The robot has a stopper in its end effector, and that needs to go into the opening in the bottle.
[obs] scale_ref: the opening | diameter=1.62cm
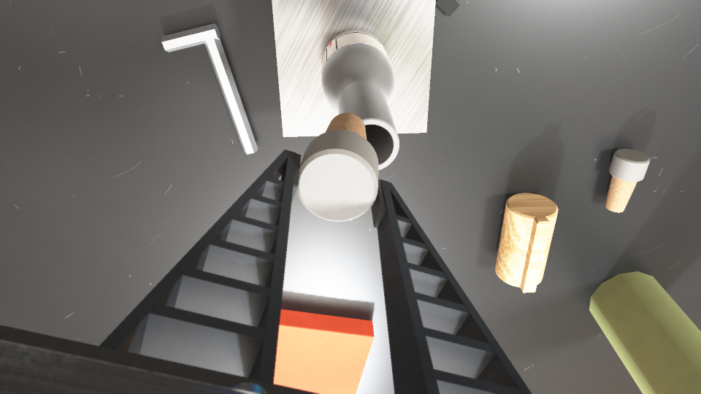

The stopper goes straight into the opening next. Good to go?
No. Swing the stopper's tail end 6 degrees right and 2 degrees farther from the camera, pivoting on its tip. Shift the stopper 7 mm right and 8 mm farther from the camera. Then guide it straight in.
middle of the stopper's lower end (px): (346,130)
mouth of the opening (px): (370,146)
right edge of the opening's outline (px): (393,142)
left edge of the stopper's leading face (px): (328,132)
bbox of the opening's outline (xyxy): [347, 124, 393, 166]
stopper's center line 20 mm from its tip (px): (342,154)
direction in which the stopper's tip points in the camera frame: [0.07, -0.48, 0.87]
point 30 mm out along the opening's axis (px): (378,188)
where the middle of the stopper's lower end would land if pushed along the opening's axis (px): (346,128)
